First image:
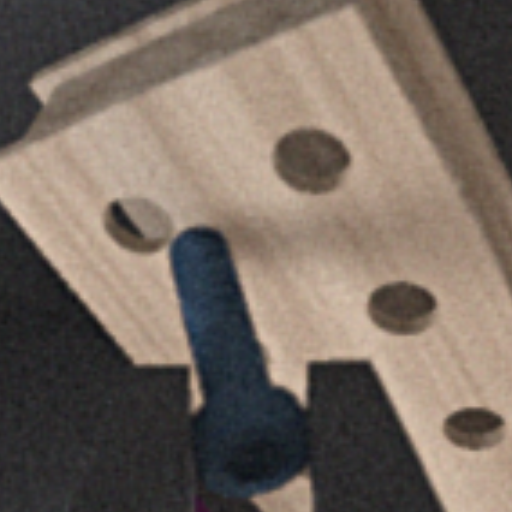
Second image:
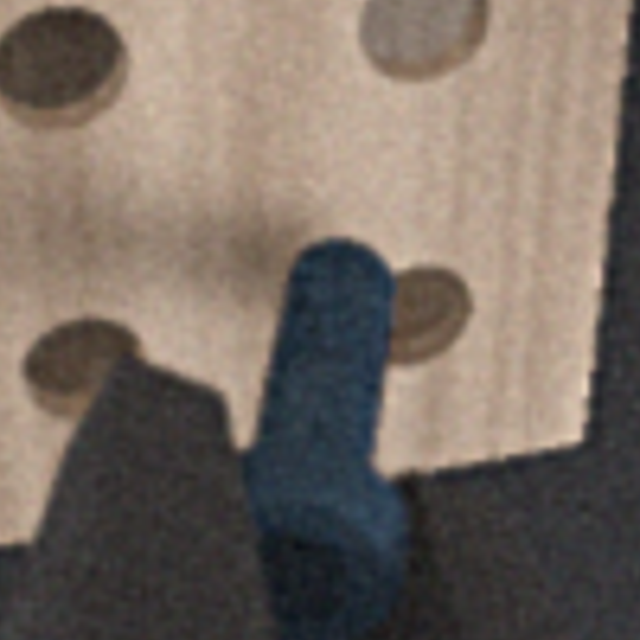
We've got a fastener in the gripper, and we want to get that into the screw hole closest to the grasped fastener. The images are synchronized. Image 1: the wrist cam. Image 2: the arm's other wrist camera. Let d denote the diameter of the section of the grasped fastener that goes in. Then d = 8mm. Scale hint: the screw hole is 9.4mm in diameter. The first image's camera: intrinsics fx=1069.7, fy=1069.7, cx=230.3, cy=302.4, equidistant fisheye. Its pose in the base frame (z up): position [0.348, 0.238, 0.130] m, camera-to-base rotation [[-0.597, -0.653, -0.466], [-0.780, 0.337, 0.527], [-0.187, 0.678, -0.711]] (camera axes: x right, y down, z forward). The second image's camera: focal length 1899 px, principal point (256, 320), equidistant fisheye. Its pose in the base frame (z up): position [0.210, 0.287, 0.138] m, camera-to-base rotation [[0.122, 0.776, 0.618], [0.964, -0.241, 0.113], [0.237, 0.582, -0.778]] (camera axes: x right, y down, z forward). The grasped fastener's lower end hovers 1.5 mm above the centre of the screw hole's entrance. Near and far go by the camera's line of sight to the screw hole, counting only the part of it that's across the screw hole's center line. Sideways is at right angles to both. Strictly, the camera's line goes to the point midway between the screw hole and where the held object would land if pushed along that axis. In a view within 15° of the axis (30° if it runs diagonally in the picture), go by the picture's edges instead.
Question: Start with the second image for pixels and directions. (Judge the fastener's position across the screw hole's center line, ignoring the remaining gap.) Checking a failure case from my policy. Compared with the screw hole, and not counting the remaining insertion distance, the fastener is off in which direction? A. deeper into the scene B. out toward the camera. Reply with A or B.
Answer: B
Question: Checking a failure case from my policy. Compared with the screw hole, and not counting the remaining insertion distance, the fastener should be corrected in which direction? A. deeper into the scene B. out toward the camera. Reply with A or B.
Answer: A
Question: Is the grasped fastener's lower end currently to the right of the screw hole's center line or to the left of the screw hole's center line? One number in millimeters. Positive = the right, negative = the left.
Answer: -3.6
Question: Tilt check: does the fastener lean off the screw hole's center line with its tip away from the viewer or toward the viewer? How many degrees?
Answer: Away, 16°
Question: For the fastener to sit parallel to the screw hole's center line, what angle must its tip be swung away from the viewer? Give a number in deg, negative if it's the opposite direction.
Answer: -16
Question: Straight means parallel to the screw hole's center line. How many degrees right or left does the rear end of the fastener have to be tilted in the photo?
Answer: 15° right.
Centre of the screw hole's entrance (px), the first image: (138, 225)
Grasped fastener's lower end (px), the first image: (197, 249)
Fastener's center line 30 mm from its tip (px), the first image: (245, 422)
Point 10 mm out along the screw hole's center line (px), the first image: (117, 278)
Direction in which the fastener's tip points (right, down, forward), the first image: [-0.19, -0.64, 0.75]
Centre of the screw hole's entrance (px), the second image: (413, 317)
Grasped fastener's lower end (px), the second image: (341, 283)
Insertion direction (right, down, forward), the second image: [-0.24, -0.58, 0.78]
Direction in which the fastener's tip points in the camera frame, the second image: [0.12, -0.48, 0.87]
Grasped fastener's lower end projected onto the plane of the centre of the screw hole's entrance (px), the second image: (336, 271)
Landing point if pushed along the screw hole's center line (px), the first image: (200, 241)
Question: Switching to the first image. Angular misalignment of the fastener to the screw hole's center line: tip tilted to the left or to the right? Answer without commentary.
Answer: Left
